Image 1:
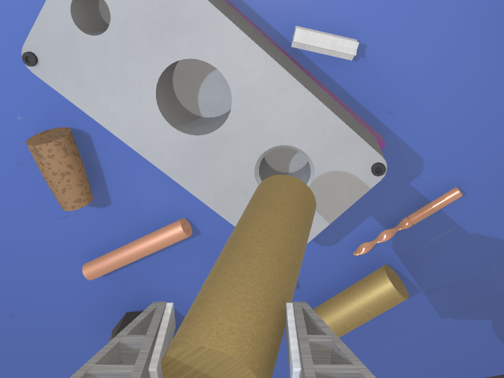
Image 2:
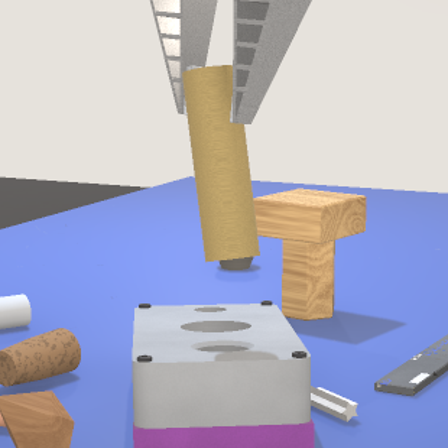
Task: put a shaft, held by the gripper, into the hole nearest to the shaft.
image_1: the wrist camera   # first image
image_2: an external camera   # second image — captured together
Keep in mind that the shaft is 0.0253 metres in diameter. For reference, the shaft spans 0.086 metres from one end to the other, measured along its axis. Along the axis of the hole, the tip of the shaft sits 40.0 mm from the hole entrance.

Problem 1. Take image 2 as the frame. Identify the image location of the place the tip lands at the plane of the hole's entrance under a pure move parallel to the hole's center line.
[234, 344]
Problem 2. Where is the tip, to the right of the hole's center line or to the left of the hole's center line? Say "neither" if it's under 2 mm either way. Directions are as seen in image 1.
neither
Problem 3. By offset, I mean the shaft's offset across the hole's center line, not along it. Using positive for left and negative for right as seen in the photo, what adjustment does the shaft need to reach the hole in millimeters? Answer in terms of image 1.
+1.3 mm
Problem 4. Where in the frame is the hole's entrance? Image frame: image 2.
[222, 346]
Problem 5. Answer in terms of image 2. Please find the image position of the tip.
[232, 258]
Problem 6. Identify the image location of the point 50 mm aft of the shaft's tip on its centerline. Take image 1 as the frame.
[251, 284]
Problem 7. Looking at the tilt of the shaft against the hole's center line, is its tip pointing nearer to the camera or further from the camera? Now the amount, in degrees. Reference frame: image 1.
Nearer, 1°
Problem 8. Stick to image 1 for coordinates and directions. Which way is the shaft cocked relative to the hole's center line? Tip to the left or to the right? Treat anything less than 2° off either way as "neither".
Right
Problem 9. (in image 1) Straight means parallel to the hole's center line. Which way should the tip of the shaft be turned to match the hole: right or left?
Left
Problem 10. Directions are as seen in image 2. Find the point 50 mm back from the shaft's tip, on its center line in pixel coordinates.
[219, 149]
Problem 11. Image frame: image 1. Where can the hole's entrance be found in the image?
[284, 173]
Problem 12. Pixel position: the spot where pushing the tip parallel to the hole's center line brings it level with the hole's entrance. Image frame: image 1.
[288, 162]
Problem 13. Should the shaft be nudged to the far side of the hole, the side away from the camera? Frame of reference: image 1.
Yes
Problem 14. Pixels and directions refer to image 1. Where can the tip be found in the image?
[284, 203]
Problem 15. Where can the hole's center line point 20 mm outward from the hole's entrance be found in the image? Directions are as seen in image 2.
[221, 303]
